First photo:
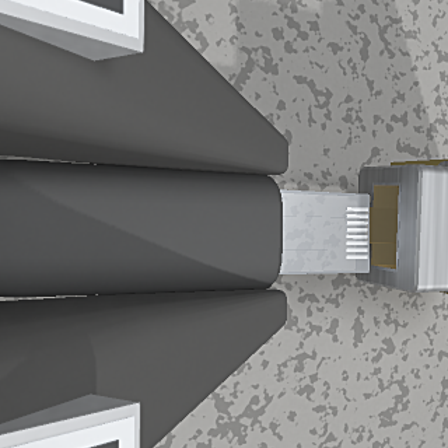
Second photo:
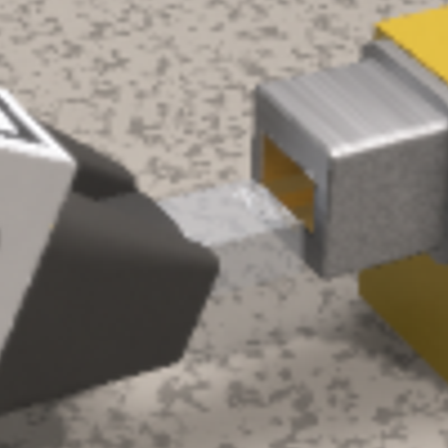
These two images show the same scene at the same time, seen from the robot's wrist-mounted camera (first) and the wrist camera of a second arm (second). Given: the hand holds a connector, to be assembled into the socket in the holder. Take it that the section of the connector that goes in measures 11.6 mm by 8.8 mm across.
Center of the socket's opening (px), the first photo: x=384, y=226
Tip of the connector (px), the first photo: x=359, y=233
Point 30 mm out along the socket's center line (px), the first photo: x=178, y=222
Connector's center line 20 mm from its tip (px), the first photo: x=230, y=231
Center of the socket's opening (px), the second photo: x=287, y=182
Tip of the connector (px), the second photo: x=278, y=223
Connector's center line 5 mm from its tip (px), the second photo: x=240, y=233
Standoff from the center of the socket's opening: 1.7 mm
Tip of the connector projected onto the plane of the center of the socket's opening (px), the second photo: x=291, y=220
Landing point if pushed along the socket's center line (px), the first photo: x=369, y=233
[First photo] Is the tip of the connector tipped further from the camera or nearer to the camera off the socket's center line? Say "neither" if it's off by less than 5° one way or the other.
neither
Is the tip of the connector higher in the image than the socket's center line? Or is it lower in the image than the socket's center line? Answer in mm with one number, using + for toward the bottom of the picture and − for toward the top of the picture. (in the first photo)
1.1
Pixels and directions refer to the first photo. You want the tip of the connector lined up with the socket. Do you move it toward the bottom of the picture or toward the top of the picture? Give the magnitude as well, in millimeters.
1.1 mm up
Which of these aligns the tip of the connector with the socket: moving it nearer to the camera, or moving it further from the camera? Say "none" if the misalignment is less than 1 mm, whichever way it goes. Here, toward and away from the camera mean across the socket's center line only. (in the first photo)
Nearer
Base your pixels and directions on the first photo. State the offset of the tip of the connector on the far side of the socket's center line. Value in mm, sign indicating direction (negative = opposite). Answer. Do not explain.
4.5
